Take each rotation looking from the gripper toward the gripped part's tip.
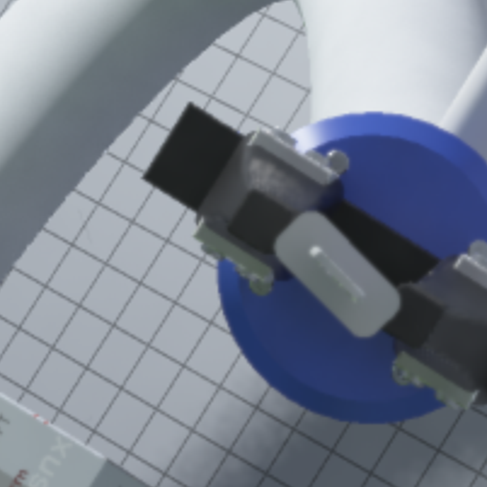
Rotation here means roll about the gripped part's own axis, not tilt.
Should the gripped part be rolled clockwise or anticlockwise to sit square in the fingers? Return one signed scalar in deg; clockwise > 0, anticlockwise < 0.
+13
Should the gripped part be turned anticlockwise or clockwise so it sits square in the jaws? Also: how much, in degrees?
clockwise, 13°
